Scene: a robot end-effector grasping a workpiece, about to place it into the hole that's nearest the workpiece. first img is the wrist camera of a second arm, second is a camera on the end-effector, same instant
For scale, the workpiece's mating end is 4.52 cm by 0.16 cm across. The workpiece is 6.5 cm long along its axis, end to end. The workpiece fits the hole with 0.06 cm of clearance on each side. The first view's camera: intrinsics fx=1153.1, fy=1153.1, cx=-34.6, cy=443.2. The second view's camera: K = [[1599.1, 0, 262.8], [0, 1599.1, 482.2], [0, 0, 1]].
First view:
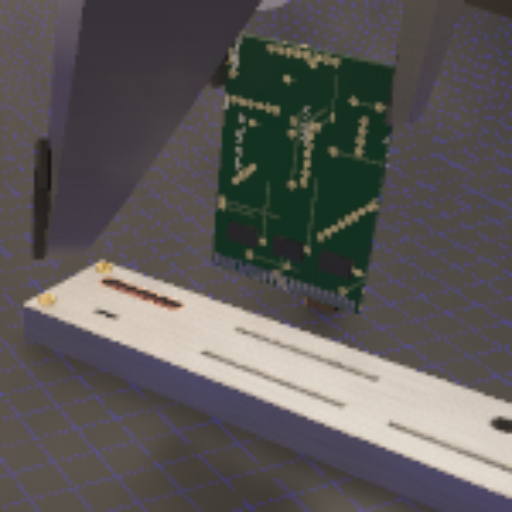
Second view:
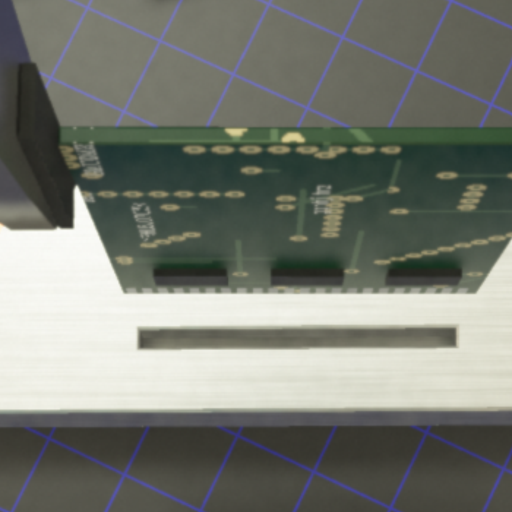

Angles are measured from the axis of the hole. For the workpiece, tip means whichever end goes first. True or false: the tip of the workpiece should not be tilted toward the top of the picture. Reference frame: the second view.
True
